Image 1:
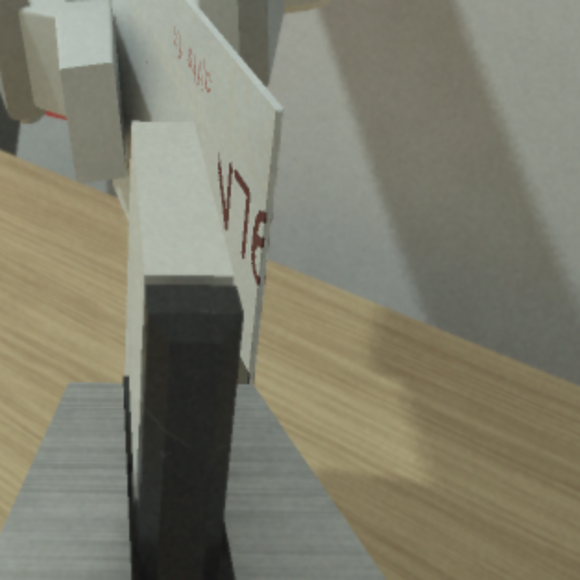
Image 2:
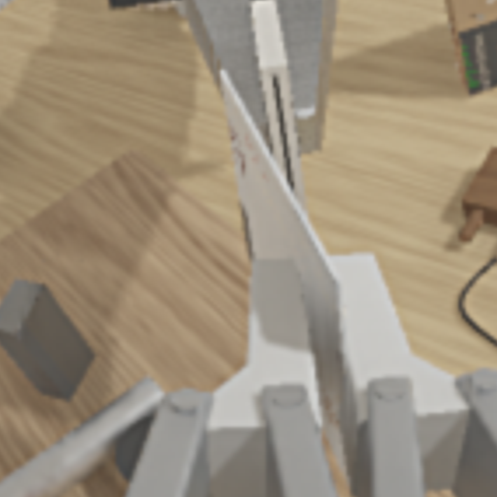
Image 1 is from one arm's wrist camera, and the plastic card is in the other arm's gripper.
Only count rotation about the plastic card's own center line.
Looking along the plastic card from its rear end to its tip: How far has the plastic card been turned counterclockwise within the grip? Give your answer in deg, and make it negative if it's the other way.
6

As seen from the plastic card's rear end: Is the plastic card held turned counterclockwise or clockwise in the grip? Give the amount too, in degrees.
6 deg counterclockwise

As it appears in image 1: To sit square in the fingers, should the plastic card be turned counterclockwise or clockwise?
Counterclockwise
